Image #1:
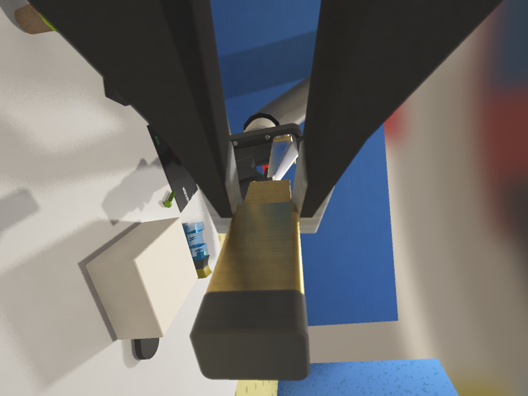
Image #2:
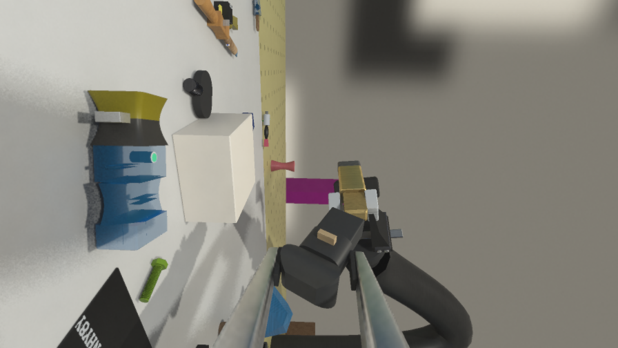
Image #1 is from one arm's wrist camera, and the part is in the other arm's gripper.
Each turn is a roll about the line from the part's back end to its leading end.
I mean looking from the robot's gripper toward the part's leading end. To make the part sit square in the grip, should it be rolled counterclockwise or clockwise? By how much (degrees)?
1 degree counterclockwise
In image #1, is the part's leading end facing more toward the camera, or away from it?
Toward
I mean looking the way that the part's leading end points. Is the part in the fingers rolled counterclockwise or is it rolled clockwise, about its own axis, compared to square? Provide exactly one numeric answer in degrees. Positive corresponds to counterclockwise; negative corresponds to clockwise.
-1
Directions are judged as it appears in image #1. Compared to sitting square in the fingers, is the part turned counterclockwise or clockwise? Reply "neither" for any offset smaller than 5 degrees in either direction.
neither
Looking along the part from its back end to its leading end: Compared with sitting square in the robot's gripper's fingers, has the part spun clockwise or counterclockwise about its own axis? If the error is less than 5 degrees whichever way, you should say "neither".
neither
